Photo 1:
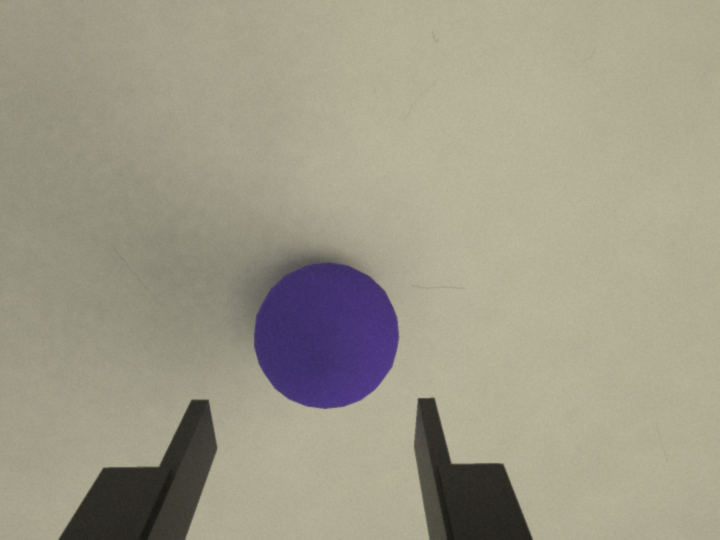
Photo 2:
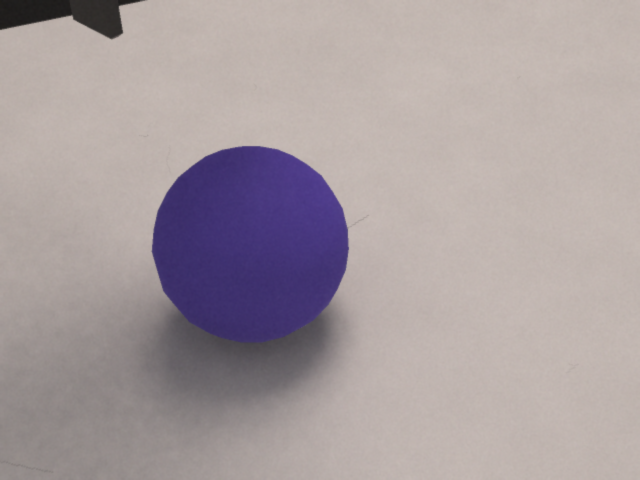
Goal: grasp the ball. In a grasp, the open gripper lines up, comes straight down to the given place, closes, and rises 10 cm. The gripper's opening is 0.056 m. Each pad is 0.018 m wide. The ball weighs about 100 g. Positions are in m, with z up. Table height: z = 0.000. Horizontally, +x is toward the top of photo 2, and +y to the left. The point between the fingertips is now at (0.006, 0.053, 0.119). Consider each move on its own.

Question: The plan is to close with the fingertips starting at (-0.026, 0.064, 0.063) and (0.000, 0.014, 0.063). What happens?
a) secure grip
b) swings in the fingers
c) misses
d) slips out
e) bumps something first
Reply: d

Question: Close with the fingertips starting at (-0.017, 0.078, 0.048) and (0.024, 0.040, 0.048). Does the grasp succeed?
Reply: No

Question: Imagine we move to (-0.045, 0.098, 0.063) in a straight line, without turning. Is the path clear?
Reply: Yes.
